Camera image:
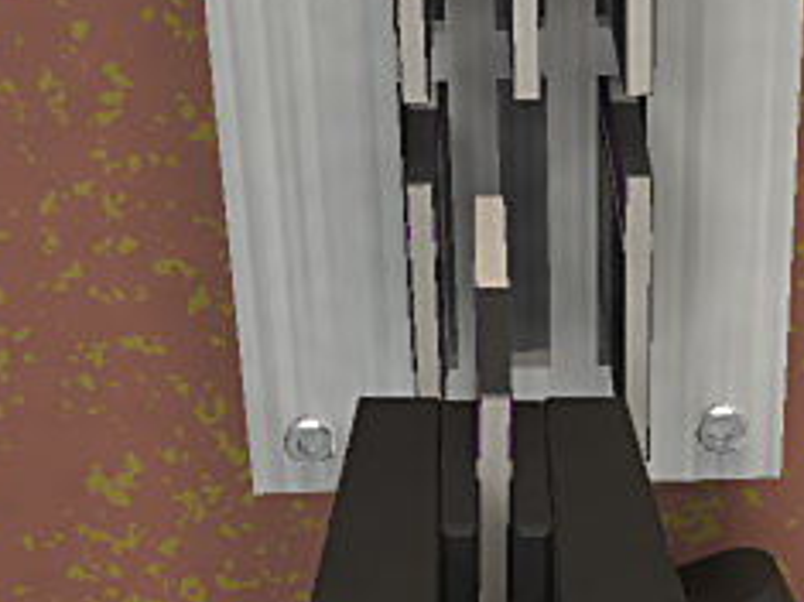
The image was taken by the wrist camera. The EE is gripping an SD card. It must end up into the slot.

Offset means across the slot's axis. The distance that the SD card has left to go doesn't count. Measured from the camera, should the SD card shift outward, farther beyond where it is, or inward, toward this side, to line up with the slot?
Inward
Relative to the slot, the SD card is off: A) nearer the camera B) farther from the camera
B
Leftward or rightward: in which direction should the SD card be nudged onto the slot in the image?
Rightward
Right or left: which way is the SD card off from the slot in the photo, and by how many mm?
Left, 3.4 mm
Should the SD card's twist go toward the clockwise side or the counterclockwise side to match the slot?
counterclockwise
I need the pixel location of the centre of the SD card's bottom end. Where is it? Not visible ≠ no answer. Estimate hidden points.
(487, 342)
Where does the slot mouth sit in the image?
(525, 228)
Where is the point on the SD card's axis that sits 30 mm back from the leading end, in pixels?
(492, 545)
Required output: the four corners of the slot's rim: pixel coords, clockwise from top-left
(496, 79), (547, 77), (551, 367), (504, 368)
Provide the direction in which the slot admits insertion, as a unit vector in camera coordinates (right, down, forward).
[0.00, -0.52, 0.85]
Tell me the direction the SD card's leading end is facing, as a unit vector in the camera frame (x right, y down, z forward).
[0.00, -0.52, 0.85]
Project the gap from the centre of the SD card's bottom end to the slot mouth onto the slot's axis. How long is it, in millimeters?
17.7 mm
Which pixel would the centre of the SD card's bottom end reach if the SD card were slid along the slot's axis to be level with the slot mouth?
(485, 250)
